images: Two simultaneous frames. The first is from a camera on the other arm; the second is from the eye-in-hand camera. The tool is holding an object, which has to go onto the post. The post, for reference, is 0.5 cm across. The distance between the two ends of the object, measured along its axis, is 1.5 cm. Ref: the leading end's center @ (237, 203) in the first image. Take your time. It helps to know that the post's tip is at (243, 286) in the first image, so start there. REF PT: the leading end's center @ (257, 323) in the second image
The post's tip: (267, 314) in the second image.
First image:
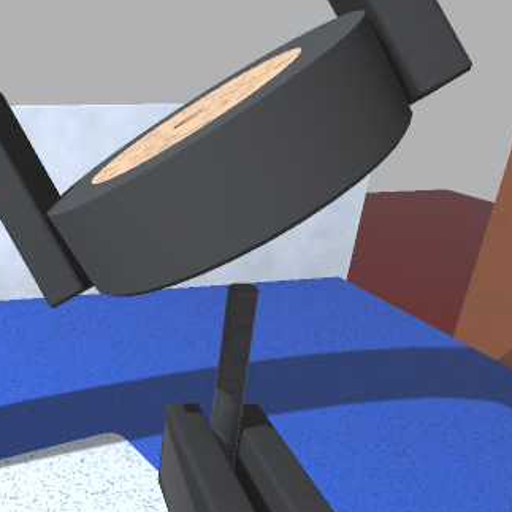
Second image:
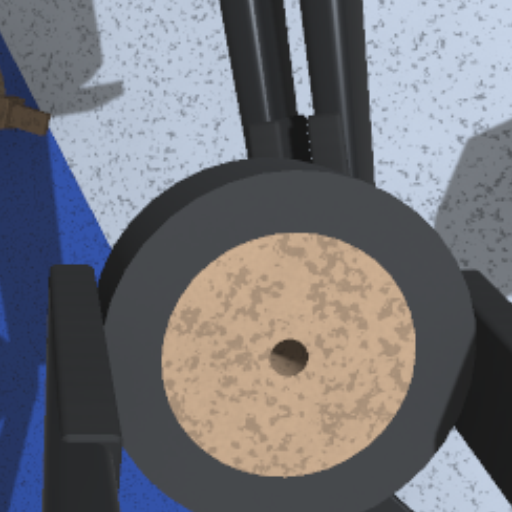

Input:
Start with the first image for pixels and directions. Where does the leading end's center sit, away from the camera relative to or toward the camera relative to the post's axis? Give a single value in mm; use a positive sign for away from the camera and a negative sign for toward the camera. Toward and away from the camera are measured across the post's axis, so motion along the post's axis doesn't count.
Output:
-3.9
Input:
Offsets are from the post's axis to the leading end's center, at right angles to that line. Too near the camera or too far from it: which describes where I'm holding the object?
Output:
Too near the camera.
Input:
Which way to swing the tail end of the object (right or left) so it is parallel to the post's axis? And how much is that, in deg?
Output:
34° right
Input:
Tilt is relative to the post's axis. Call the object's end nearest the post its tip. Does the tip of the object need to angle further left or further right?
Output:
Further left
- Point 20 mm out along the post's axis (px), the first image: (260, 161)
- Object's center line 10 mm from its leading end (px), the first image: (205, 147)
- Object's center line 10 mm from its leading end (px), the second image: (277, 345)
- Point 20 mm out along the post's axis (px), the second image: (222, 354)
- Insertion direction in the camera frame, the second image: [0.54, -0.19, 0.82]
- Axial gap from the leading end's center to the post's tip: 13.9 mm
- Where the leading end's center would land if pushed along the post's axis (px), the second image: (286, 297)
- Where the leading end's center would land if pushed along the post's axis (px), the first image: (226, 291)
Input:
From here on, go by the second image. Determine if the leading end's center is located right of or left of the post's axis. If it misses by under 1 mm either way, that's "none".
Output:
Right
